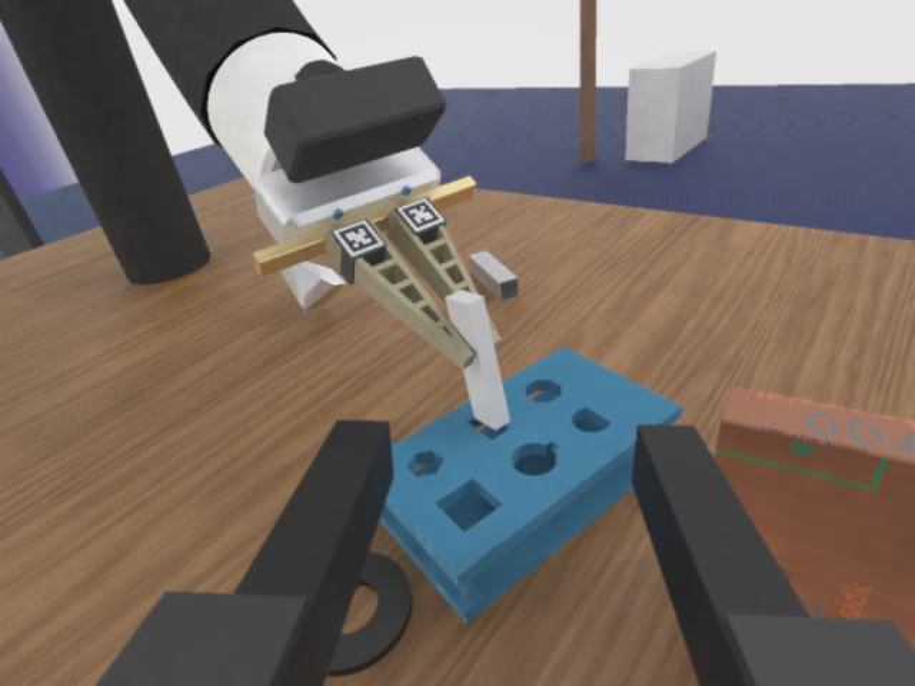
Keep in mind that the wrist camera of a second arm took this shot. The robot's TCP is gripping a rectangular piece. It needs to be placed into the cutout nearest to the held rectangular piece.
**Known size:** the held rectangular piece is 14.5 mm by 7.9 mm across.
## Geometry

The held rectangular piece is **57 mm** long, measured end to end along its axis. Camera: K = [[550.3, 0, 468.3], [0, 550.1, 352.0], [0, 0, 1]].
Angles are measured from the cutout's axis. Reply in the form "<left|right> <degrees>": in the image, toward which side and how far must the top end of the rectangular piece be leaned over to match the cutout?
right 5
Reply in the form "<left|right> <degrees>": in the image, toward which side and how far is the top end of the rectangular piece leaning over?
left 5
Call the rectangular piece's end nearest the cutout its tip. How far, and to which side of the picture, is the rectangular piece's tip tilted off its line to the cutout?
5° to the right
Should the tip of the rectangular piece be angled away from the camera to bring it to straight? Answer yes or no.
yes
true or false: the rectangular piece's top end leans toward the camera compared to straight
false
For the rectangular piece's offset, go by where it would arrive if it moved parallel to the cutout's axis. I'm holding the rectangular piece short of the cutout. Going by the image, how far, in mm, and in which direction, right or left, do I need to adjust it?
2 mm, left
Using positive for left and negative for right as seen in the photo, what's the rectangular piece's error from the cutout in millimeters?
-2 mm
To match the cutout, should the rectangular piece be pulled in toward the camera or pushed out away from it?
Pulled in
